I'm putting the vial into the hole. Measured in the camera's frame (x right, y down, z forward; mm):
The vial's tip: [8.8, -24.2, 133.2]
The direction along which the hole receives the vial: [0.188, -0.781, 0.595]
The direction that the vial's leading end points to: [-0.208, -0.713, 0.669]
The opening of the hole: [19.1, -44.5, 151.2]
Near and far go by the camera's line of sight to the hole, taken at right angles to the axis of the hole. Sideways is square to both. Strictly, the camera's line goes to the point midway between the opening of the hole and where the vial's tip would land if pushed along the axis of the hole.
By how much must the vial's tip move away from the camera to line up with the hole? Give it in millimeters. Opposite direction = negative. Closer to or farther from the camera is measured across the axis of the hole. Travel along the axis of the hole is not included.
1.6

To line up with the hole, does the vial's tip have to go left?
No

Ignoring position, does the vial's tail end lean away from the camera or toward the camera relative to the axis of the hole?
Toward

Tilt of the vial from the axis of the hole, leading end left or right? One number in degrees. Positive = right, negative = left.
-22
